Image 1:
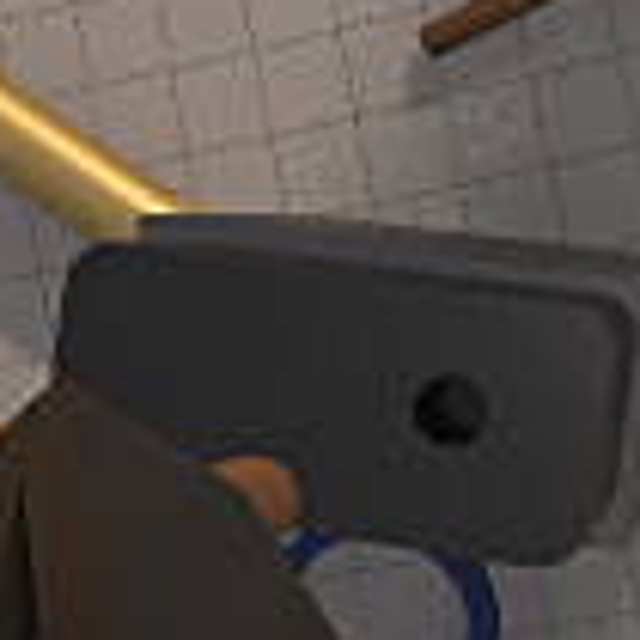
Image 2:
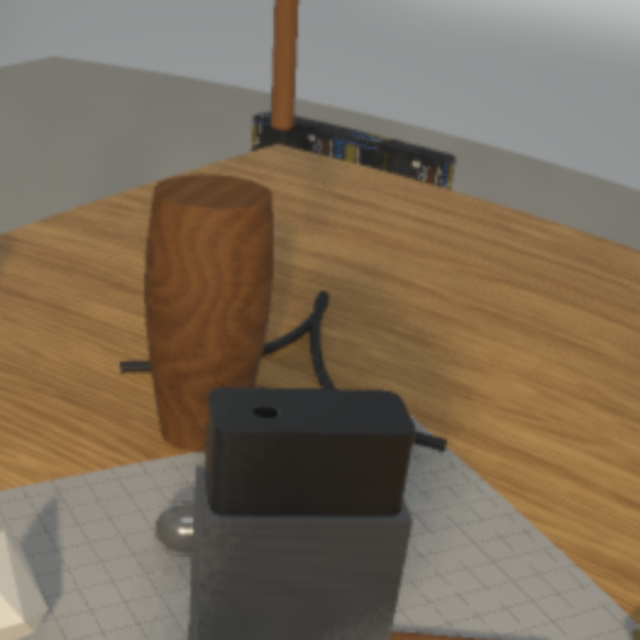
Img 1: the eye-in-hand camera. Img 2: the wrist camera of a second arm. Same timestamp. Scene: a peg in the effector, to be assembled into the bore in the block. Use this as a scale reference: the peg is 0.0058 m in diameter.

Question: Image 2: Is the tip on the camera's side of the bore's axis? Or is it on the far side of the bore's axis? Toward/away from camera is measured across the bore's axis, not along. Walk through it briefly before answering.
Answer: Tip at (282, 127), bore at (265, 411)
Gap along the axis ≈ 84.6 mm
Pushed straight in, it lands at (259, 415)
Its miss has a component of 4.8 px towards the camera
Scale that way ≈ 1.65 px/mm
Offset = 4.8 / 1.65 = 2.9 mm
So: Camera's side
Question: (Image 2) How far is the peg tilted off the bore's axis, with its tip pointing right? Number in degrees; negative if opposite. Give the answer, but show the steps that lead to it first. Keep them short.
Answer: Tip at (282, 127)
30 mm back along its center line: (286, 14)
If it were straight, that would be at (290, 13)
The difference has a component of 4.1 px left
At about 4.17 px/mm, that's 4.1 / 4.17 = 1.0 mm
Its tail end leans asin(1.0 / 30) = 2° that way, so its tip points right
So: 2
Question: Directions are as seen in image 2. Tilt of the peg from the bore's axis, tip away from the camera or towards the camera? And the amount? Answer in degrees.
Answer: Away, 3 deg
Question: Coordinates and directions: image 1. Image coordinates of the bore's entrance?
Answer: (449, 411)
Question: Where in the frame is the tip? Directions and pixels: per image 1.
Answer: (254, 501)
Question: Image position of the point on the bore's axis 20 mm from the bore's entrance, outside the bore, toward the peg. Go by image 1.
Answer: (412, 432)
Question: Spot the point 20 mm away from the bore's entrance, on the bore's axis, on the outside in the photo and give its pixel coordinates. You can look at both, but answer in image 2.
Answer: (271, 349)
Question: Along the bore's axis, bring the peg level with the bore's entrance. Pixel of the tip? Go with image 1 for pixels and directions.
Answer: (473, 389)
